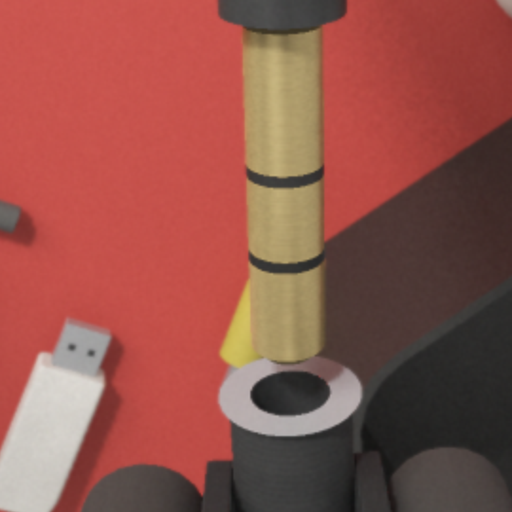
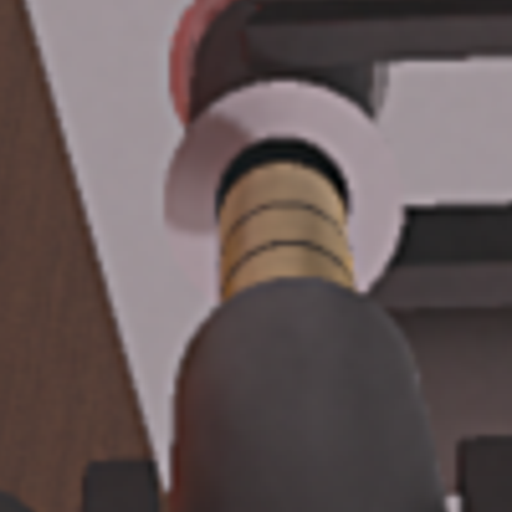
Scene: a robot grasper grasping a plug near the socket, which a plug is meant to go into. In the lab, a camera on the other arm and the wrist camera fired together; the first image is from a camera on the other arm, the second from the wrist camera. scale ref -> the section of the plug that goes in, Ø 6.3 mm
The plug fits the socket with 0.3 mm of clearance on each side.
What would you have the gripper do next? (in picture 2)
It's lined up and straight, so slide it straight in.
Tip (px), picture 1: (288, 350)
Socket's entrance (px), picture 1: (290, 393)
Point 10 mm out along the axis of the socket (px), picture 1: (285, 289)
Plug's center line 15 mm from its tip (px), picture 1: (285, 189)
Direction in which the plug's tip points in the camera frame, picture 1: [0.01, 0.95, 0.31]
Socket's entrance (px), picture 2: (282, 202)
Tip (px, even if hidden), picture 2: (281, 223)
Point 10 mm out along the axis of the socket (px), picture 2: (284, 255)
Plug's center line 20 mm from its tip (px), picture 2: (291, 332)
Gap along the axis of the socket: 4.1 mm
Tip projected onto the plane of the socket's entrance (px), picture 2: (281, 202)
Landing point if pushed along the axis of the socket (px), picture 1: (290, 392)
